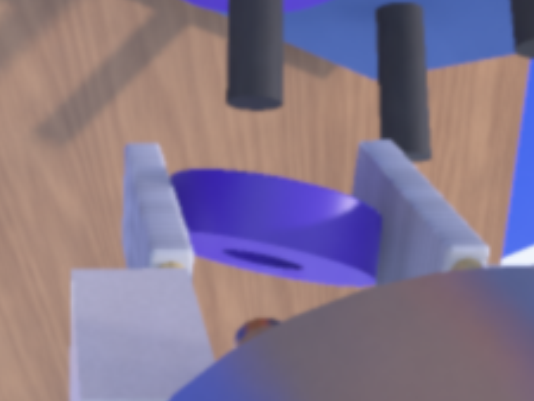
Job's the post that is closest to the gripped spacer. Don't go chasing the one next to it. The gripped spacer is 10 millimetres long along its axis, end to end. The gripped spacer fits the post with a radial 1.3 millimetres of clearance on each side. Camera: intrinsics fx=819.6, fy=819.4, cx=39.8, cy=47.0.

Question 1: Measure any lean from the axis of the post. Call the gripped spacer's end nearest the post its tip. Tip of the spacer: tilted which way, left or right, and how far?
7.9° to the right
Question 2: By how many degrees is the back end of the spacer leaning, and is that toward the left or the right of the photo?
7.9°, toward the left.
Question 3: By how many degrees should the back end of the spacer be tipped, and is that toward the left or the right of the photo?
7.9°, toward the right.
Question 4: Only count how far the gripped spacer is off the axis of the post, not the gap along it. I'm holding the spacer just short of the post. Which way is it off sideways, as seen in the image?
Right.
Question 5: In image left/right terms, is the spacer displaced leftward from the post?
No
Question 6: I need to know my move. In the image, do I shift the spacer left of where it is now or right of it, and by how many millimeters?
Left of it, 2.9 mm
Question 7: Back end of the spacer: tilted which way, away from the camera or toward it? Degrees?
Toward the camera, 2.3°
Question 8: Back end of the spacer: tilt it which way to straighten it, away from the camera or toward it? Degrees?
Away from the camera, 2.3°
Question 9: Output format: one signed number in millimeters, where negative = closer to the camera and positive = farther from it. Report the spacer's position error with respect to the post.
-7.9
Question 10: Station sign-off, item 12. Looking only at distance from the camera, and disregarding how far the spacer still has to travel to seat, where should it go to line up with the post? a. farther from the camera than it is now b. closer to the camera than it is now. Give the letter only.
a
